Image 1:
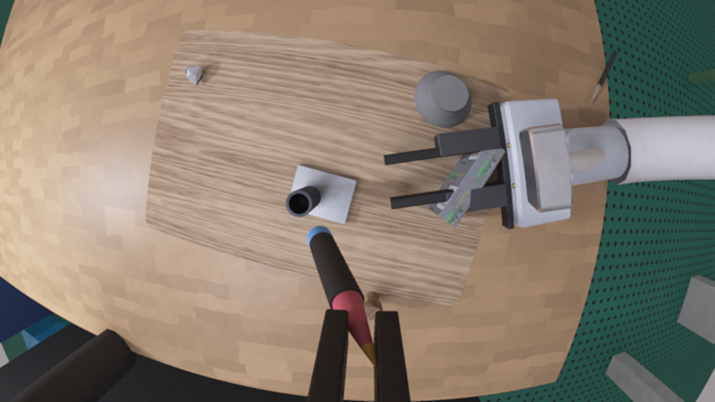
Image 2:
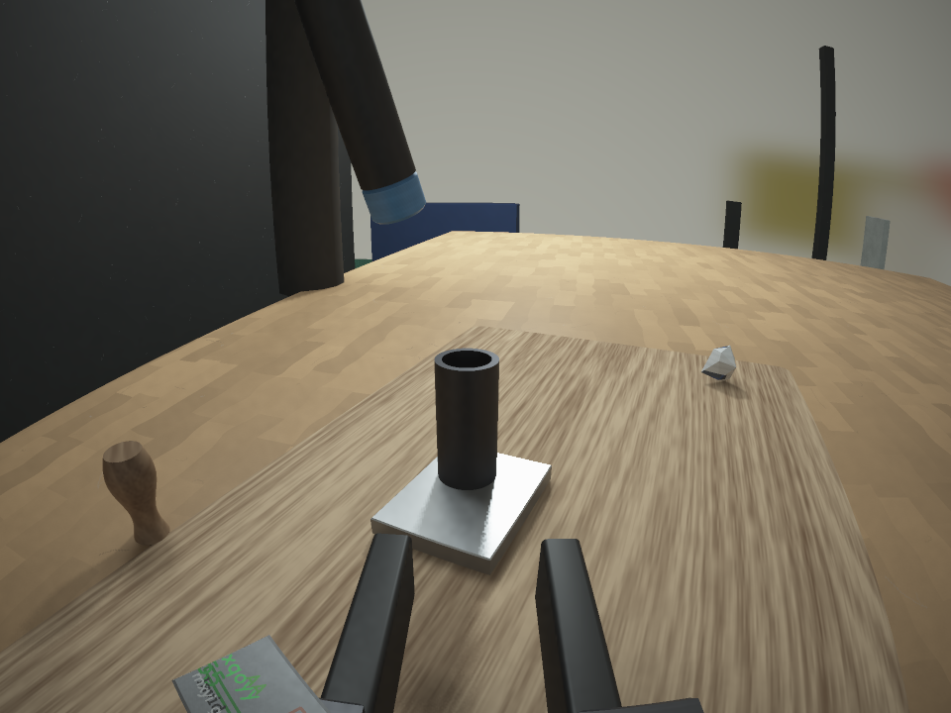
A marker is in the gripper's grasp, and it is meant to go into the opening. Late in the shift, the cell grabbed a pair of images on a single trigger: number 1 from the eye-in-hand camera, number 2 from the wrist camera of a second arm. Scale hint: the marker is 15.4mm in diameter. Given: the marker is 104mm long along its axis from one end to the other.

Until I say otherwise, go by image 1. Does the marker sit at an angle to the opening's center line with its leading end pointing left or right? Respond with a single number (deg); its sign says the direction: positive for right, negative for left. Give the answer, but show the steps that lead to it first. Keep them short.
Leading end at (319, 236)
50 mm back along its center line: (337, 280)
If it were straight, that would be at (302, 262)
The difference has a component of 33.4 px right
At about 2.11 px/mm, that's 33.4 / 2.11 = 15.8 mm
Its rear end leans asin(15.8 / 50) = 18° that way, so its leading end points left
=> -18
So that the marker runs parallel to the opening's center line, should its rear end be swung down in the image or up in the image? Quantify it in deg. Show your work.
Leading end at (319, 236)
50 mm back along its center line: (337, 280)
If it were straight, that would be at (302, 262)
The difference has a component of 19.5 px down in the image
At about 1.98 px/mm, that's 19.5 / 1.98 = 9.8 mm
Its rear end leans asin(9.8 / 50) = 11° that way, so its leading end points up in the image
=> 11 deg up
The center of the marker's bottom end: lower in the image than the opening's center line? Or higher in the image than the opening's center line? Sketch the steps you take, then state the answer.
Leading end at (319, 236), opening at (298, 203)
Gap along the axis ≈ 49.8 mm
Pushed straight in, it lands at (328, 220)
Its miss has a component of 16.9 px down in the image
Scale that way ≈ 1.25 px/mm
Offset = 16.9 / 1.25 = 13.5 mm
=> lower
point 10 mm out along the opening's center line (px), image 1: (295, 205)
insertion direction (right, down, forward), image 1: [0.03, -0.13, 0.99]
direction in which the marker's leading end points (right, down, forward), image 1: [-0.29, -0.31, 0.90]
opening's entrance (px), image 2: (466, 358)
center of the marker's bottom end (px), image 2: (400, 213)
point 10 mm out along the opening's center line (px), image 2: (466, 330)
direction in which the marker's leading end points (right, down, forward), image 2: [0.25, 0.78, 0.57]
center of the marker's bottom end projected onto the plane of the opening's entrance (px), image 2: (406, 383)
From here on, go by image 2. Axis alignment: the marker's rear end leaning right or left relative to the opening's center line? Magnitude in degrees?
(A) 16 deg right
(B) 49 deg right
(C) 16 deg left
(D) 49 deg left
C
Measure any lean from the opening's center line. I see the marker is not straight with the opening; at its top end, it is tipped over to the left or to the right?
It is tipped to the left.
